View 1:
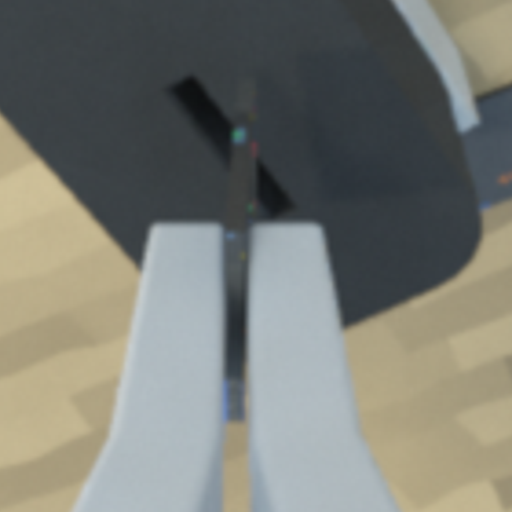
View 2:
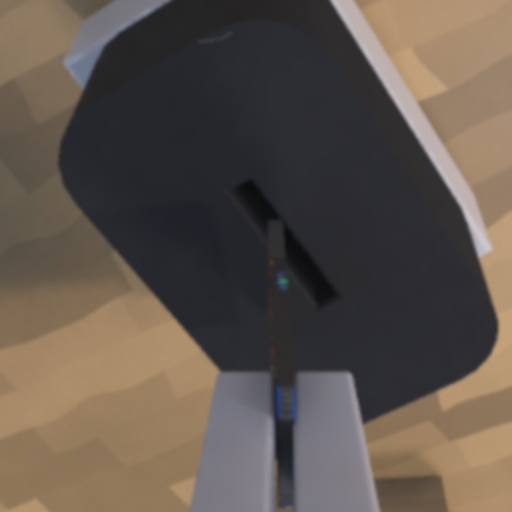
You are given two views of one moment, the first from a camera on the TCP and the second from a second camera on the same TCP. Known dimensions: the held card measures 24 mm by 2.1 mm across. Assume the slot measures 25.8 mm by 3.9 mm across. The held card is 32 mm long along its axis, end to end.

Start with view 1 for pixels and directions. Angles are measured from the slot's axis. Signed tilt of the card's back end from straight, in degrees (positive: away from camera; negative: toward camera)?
-6°
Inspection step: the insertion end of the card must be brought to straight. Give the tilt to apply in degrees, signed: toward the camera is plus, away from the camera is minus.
6°
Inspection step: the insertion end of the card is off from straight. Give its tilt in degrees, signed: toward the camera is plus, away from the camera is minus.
-6°
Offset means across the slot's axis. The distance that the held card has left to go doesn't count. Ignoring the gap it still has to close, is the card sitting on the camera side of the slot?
Yes
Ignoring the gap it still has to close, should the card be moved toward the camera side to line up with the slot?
No
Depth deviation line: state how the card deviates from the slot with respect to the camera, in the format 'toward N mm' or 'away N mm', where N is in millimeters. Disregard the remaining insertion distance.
toward 3 mm
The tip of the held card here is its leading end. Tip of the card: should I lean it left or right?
Left.
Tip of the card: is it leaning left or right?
Right.
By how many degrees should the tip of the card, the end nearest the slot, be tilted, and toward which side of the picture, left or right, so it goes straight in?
3° to the left
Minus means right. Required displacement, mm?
2 mm
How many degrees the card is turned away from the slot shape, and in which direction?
32° clockwise
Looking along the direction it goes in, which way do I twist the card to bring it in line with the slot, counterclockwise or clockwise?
Twist it 32° counterclockwise.
